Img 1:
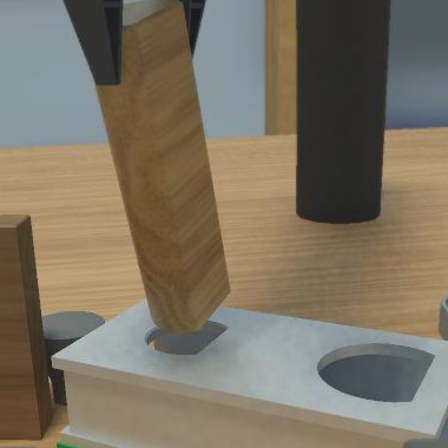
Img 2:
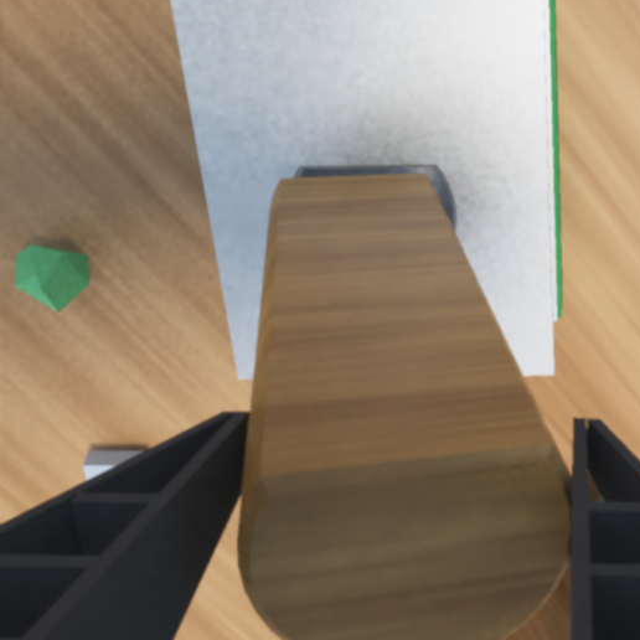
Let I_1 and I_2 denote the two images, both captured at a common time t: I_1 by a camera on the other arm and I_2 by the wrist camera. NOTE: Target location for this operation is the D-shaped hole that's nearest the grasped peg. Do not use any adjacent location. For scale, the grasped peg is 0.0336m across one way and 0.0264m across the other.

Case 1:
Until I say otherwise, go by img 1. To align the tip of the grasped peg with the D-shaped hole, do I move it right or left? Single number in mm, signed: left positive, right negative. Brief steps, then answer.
Leading end at (193, 309), D-shaped hole at (189, 336)
Gap along the axis ≈ 11.1 mm
Pushed straight in, it lands at (194, 336)
Its miss has a component of 5.1 px right
Scale that way ≈ 2.54 px/mm
Offset = 5.1 / 2.54 = 2.0 mm
So: 2.0
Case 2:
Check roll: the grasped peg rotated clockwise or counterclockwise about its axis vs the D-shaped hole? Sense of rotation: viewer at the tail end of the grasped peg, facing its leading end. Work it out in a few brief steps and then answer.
Across its leading end, its midline runs from (167, 305) to (220, 314)
Matched to the D-shaped hole, that would run from (167, 306) to (221, 313)
So it's rolled about 2° clockwise
So: clockwise
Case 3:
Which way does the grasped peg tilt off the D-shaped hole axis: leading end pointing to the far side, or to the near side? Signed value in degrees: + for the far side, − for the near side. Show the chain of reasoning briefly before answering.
If it were straight, the grasped peg would be seen about 69° from end-on
It's seen about 57° from end-on
Its tail end leans 69 - 57 = 12° to the near side, so its leading end points to the far side
So: 12
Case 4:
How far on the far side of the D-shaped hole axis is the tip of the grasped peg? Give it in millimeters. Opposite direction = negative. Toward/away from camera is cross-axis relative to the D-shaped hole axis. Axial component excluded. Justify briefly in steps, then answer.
Img 1: leading end at (193, 309), D-shaped hole at (189, 336)
Img 2: leading end at (357, 220), D-shaped hole at (373, 214)
Let g be the gap along the axis, d the offset away from img 1's camera, and s the offset to the right in img 1
s ≈ 2.0 mm
In img 1 it looks 10.1 mm out along the axis: 0.92 g + 0.39 d = 10.1
In img 2 it looks 2.9 mm out along the axis: 0.34 g + 0.86 d - 0.37 s = 2.9
Solving: g = 11.0 mm, d = -0.1 mm
So: -0.1
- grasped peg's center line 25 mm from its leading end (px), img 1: (182, 254)
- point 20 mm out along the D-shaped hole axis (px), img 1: (187, 288)
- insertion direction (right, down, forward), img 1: [0.02, 0.94, 0.35]
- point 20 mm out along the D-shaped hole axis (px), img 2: (352, 243)
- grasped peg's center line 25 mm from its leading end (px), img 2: (364, 261)
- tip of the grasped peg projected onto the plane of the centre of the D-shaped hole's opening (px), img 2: (368, 205)
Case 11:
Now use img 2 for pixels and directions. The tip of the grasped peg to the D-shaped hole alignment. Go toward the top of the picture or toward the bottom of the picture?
down
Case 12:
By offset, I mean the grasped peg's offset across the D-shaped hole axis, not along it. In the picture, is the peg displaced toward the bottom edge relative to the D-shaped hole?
No
